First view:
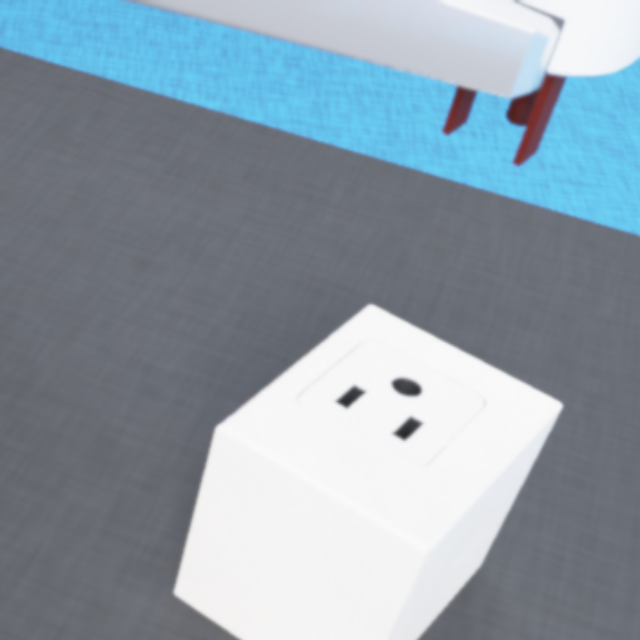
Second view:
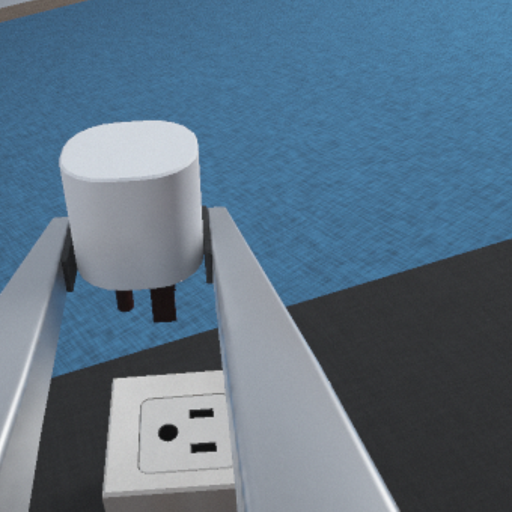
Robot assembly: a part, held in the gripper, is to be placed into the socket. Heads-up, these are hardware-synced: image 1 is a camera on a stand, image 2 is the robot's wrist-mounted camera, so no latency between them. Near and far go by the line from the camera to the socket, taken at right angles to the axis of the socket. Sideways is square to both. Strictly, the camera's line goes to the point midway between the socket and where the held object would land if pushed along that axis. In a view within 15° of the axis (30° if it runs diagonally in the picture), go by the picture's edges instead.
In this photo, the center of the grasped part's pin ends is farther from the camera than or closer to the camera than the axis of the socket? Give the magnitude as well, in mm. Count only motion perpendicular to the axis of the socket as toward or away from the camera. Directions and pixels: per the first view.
farther, 6.4 mm

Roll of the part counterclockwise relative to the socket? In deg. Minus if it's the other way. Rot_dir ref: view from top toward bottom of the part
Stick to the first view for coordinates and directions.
0
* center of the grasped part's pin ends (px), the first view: (502, 133)
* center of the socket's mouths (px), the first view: (392, 400)
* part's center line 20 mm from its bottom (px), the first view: (547, 13)
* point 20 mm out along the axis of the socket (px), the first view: (424, 316)
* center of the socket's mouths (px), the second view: (186, 431)
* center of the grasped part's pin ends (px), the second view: (146, 306)
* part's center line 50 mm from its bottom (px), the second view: (129, 148)
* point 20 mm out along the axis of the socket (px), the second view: (180, 386)
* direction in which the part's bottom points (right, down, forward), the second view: [0.07, 0.89, 0.46]
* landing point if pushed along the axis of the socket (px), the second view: (166, 434)
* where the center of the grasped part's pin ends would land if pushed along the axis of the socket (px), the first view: (404, 383)

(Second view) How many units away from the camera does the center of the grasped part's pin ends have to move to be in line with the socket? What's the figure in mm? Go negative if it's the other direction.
+0.1
